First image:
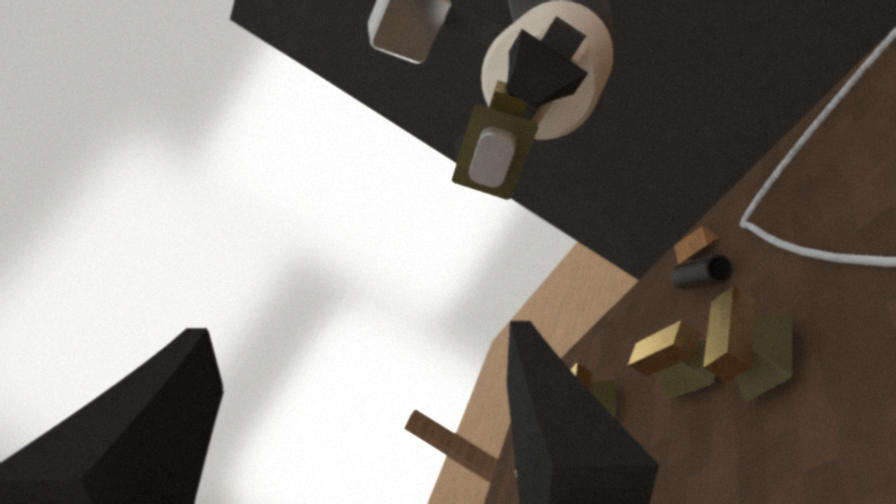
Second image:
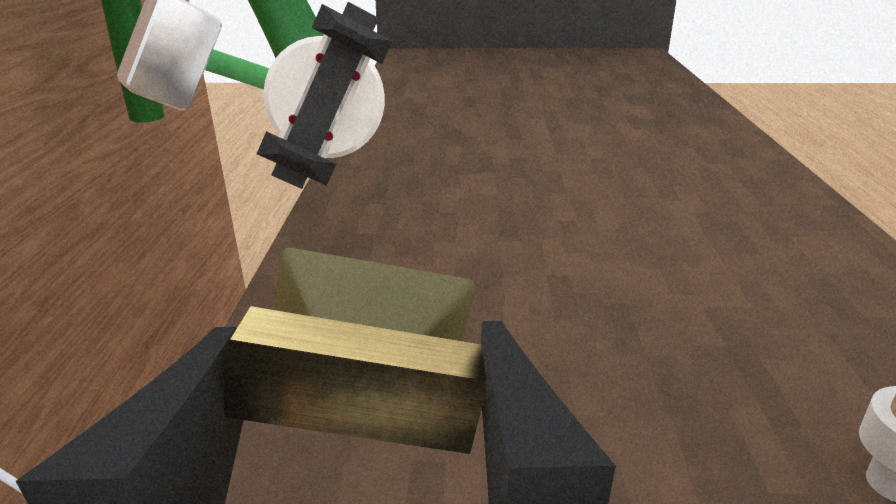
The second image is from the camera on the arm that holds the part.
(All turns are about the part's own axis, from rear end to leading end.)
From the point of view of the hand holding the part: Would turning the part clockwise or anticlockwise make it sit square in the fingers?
Anticlockwise
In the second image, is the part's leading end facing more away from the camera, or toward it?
Away
